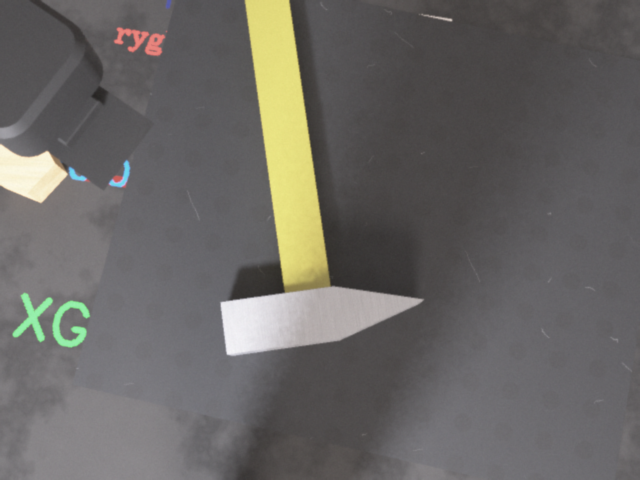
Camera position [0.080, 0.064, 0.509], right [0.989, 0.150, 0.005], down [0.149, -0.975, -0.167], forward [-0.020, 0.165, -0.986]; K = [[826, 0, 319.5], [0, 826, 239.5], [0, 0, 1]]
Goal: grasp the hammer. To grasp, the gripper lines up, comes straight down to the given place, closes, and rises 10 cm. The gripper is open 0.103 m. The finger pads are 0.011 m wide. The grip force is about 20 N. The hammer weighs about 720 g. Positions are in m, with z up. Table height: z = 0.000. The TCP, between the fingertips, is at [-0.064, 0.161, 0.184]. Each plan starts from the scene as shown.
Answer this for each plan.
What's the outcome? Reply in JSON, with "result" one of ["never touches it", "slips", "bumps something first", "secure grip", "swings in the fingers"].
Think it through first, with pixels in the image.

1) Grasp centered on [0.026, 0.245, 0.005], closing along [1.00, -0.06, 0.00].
Open fingertips: [197, 64] and [355, 97]
Their height above the table: 0.005 m
Way in: clear.
The fingers overlap it by 0.017 m from their tips.
Width at the pads: 0.034 m
Once gripped, the pads press on it about 20° from head-on.
Weight: about 720 g
Center of mass: [303, 300], 0.141 m horizontally from the middle of where it's gripped
That's more twist than the pads can resist.
Answer: {"result": "swings in the fingers"}

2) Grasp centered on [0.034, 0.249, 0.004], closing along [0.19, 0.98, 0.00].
Open fingertips: [261, 150] and [315, 6]
Their height above the table: 0.004 m
Way in: a finger hits the hammer at [265, 148].
Answer: {"result": "bumps something first"}
